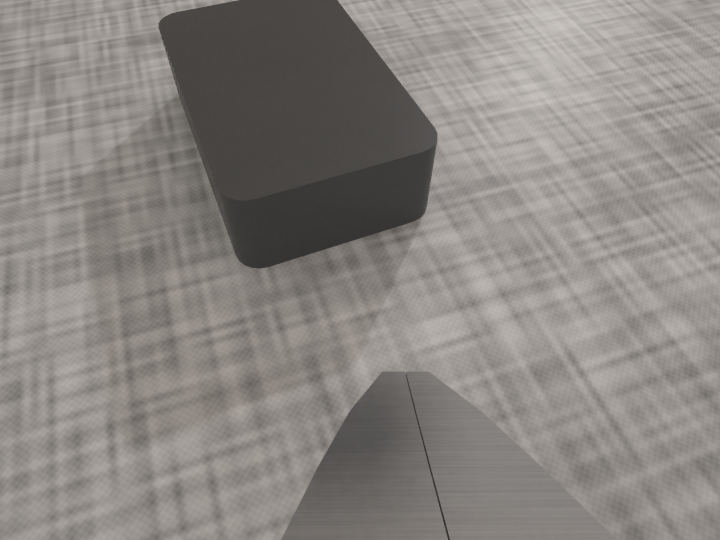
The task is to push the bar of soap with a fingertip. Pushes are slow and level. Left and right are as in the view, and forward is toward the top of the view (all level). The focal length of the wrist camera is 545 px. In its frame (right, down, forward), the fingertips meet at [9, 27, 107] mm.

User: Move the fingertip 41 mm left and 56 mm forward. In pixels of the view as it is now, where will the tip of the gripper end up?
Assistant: [234, 199]

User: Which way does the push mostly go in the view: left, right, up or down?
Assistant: up

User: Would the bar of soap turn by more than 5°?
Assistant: Yes.
